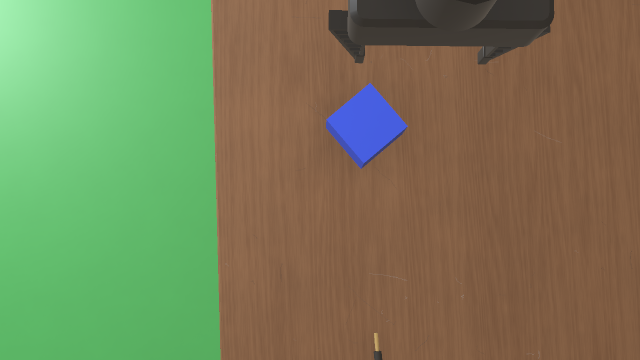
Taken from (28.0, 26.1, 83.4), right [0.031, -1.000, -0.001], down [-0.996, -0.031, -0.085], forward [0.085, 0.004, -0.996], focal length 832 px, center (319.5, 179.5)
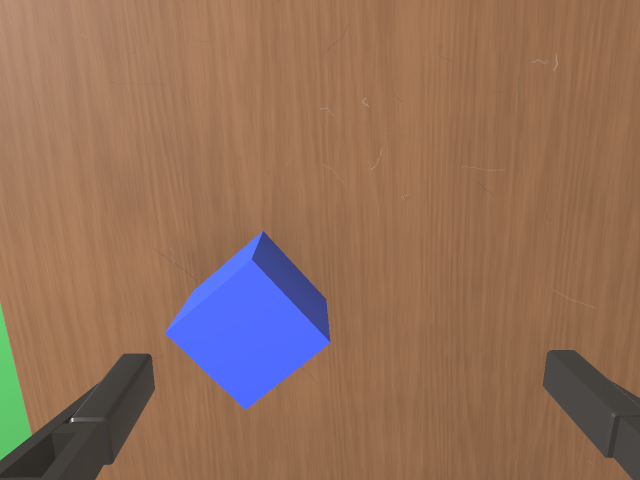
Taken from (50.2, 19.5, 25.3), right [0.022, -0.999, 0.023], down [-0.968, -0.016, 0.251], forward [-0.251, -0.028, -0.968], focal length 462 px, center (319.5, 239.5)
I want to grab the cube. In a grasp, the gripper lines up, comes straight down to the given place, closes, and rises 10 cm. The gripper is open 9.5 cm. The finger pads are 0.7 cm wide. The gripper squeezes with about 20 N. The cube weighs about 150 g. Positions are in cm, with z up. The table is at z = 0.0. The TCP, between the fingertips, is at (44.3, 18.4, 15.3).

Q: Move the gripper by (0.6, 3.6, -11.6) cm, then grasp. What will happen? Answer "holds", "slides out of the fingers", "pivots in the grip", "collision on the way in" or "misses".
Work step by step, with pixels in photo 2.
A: Open fingertips: (156, 231) and (354, 231)
Their height above the table: 3.6 cm
Way in: clear.
Between the pads: nothing. They close 0.5 cm to the side of it.
Answer: misses

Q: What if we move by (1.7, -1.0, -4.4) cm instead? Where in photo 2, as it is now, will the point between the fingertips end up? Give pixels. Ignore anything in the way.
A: (372, 252)

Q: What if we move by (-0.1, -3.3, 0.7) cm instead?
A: (497, 392)

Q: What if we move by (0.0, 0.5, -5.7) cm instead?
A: (323, 287)

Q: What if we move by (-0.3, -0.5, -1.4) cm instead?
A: (363, 354)
